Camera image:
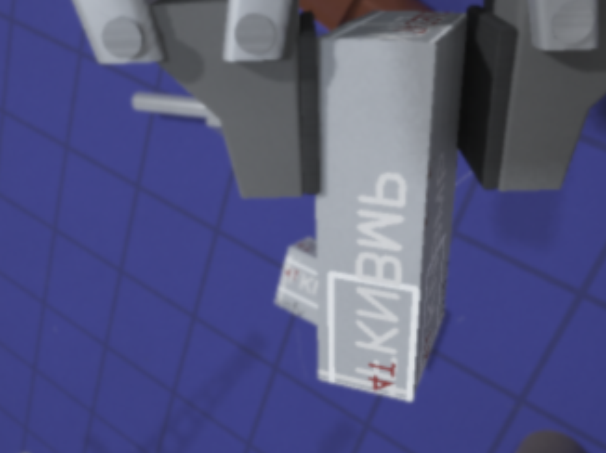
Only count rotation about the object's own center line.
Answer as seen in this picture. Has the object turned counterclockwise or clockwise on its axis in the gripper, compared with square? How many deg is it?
Clockwise, 22 degrees
